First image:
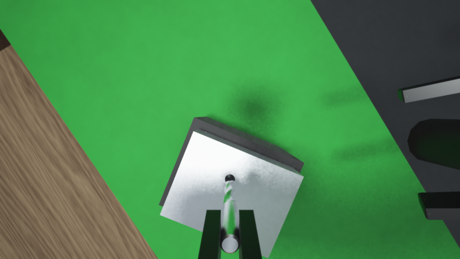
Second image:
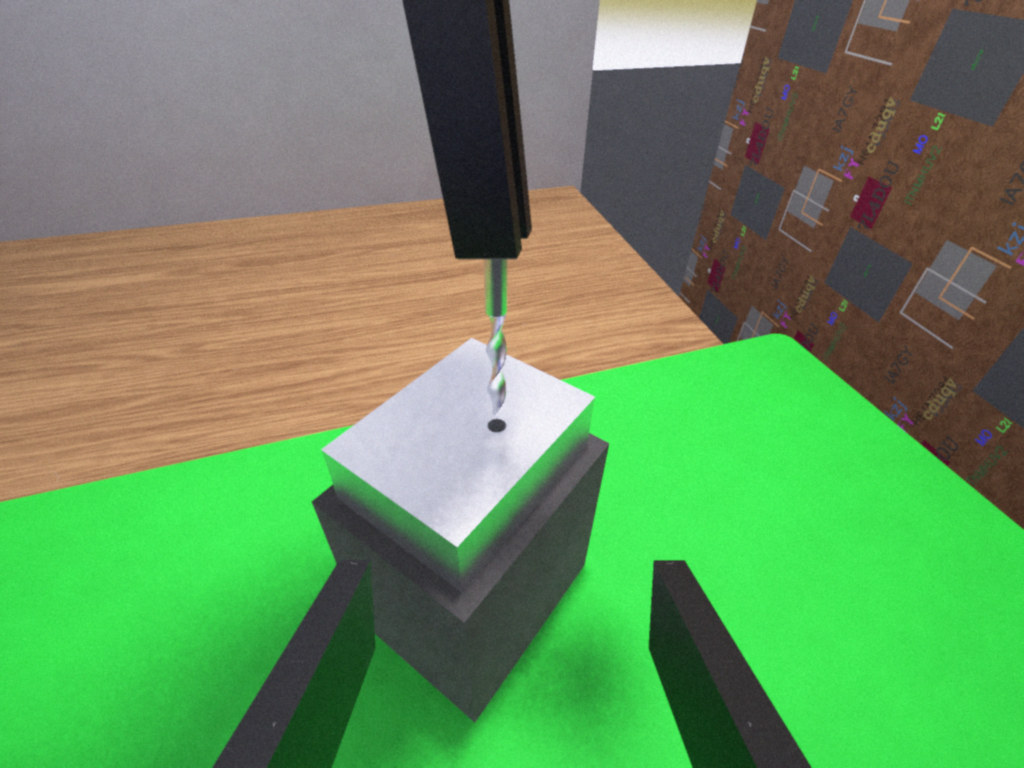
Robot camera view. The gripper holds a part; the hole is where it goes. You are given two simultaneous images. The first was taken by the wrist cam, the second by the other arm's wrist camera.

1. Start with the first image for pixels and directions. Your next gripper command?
It's lined up and straight, so push it straight in.
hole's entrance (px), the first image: [229, 179]
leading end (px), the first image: [229, 182]
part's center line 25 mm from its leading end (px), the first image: [229, 194]
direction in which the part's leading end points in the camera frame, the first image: [0.00, -0.06, 1.00]
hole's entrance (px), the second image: [496, 425]
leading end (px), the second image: [496, 408]
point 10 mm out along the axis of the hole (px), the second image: [496, 407]
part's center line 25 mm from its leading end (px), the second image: [496, 359]
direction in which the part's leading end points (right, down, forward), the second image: [-0.01, 0.75, 0.66]
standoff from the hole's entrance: 9.5 mm
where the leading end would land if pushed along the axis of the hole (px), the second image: [496, 425]
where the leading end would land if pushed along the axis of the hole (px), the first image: [229, 179]
